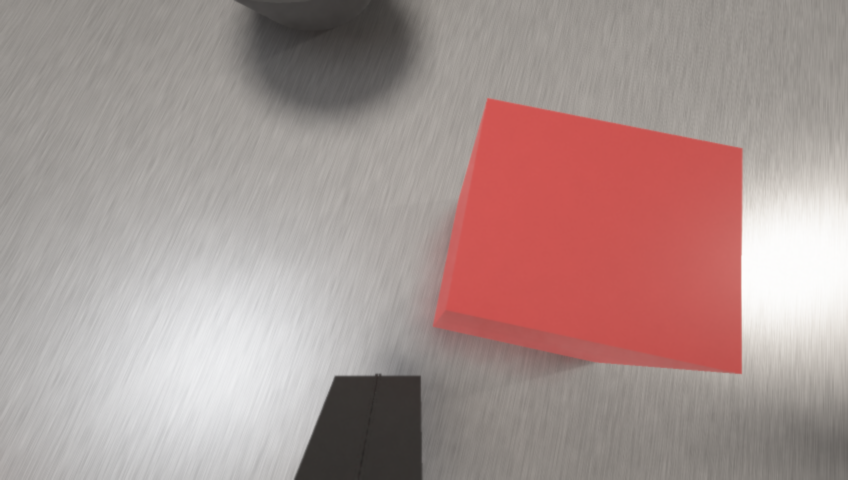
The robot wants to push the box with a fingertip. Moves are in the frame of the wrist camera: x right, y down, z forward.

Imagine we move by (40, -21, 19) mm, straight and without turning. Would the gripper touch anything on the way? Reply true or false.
true

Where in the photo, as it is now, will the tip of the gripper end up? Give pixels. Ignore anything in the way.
(510, 321)

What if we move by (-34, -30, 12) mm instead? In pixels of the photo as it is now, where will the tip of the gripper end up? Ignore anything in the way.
(272, 297)

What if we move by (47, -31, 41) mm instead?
(516, 284)

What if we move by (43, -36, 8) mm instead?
(528, 279)

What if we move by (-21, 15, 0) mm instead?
(301, 466)

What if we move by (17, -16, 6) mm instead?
(440, 349)
